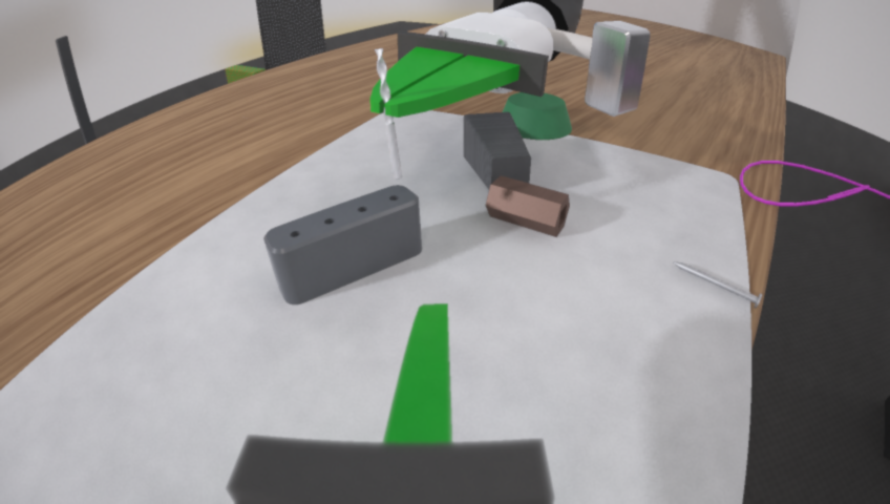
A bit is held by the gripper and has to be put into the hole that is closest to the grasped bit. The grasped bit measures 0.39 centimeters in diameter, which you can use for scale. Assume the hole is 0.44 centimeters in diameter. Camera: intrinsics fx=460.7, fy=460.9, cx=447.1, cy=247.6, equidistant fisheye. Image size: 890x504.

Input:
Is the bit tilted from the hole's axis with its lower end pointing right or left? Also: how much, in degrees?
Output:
4 degrees right
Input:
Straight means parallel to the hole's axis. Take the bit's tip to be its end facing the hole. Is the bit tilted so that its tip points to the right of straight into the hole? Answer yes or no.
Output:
yes
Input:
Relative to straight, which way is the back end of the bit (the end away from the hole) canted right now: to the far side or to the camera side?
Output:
Far side
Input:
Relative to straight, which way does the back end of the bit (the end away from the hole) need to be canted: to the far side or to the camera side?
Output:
Camera side
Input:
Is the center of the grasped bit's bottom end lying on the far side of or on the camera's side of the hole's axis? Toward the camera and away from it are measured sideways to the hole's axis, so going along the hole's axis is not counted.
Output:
Camera's side
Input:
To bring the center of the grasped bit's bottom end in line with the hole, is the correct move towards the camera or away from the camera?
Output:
Away
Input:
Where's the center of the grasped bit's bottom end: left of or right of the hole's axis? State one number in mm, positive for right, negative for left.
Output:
2.5
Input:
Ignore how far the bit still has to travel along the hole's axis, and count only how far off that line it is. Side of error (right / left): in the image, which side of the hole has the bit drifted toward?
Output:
Right
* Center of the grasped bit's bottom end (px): x=398, y=178
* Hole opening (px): x=394, y=198
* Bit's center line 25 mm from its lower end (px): x=389, y=122
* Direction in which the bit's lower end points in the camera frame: [0.10, 0.85, 0.52]
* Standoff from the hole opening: 10.5 mm
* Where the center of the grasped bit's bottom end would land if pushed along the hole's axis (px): x=399, y=199
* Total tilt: 7 degrees
